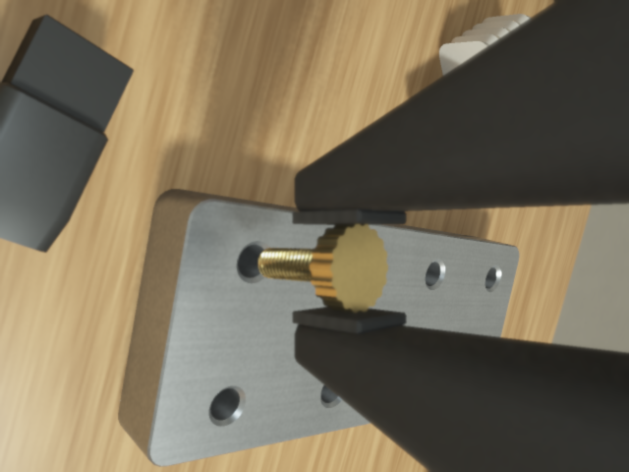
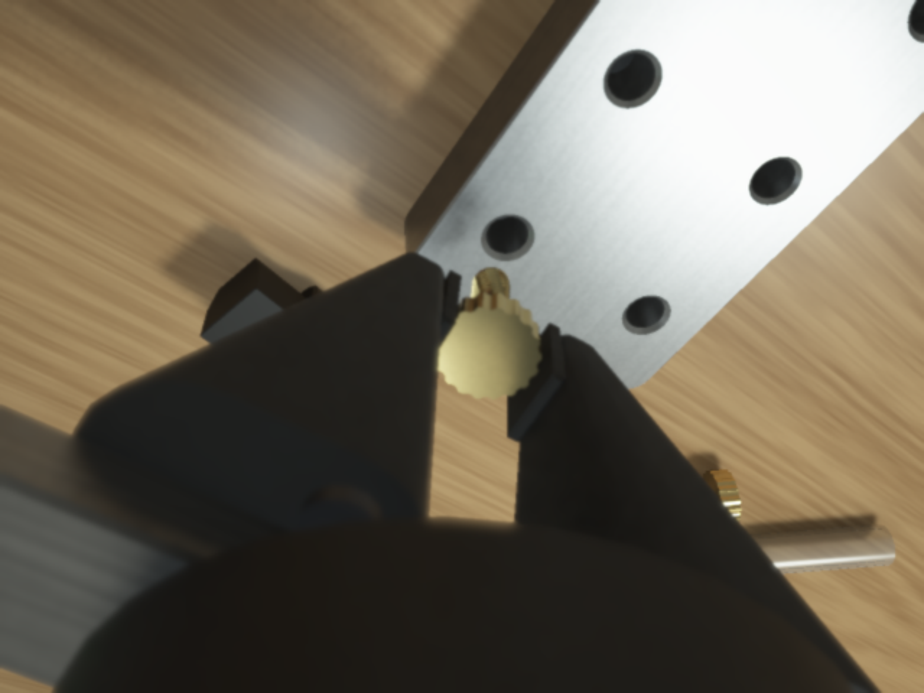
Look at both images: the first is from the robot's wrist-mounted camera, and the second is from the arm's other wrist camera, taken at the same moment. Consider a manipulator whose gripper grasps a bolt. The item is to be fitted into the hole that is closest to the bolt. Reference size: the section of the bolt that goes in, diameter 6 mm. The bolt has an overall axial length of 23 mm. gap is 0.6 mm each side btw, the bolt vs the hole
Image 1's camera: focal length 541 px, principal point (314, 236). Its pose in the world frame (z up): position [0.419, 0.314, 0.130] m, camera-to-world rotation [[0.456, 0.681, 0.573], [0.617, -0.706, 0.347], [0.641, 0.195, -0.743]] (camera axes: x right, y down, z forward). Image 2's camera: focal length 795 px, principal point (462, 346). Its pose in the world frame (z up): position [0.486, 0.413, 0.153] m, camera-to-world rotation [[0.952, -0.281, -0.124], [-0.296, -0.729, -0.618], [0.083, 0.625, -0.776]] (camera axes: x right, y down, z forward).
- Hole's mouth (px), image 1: (255, 262)
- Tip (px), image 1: (269, 263)
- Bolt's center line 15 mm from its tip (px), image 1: (326, 266)
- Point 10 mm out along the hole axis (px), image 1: (283, 274)
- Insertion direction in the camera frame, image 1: [-0.64, -0.20, 0.74]
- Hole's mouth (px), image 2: (507, 238)
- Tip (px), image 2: (491, 283)
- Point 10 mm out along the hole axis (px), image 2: (516, 271)
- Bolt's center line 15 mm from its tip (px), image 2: (489, 327)
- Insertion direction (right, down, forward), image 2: [-0.08, -0.62, 0.78]
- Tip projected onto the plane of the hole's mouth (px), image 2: (484, 250)
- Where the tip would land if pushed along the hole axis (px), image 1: (241, 251)
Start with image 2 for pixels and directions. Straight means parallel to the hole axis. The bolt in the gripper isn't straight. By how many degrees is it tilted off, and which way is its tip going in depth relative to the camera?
11°, tip away from the camera
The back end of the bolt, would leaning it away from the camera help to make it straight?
Yes
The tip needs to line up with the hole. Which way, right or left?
Right
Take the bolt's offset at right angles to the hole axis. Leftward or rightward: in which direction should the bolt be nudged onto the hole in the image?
Rightward
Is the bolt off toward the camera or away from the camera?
away from the camera
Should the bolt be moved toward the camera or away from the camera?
toward the camera
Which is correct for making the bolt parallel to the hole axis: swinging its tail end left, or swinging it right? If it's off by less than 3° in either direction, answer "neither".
Right
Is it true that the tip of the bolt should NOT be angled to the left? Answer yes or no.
no
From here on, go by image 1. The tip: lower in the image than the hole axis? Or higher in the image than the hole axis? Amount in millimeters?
1 mm higher
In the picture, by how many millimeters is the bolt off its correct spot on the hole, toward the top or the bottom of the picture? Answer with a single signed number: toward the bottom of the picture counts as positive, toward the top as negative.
-1 mm
